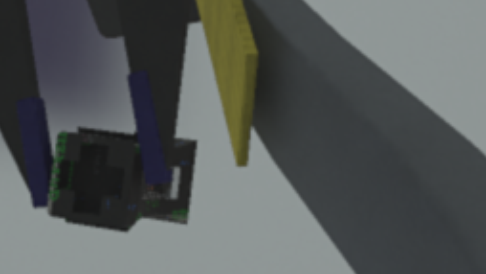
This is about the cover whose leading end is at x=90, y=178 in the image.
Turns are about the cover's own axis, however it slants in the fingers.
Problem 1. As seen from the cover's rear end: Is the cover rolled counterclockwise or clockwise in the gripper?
counterclockwise
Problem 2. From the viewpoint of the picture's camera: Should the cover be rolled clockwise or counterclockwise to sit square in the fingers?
counterclockwise
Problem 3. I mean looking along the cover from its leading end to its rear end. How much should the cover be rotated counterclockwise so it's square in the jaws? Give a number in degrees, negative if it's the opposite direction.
+19
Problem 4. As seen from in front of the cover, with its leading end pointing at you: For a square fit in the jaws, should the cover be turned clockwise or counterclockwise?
counterclockwise
